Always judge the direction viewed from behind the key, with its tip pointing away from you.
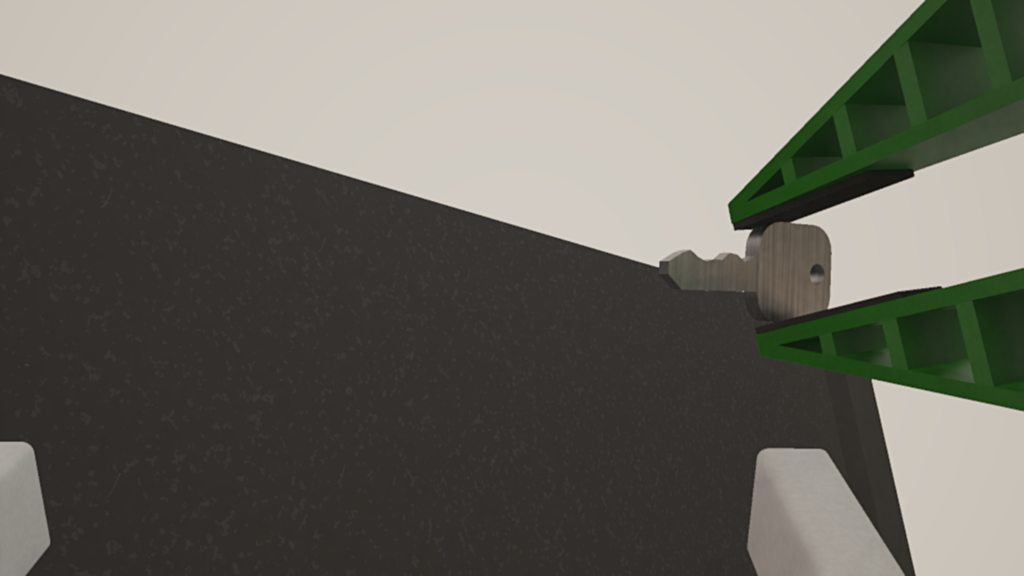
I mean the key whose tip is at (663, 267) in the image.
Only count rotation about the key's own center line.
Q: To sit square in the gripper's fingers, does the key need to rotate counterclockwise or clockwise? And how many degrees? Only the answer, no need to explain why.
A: Clockwise, 13 degrees
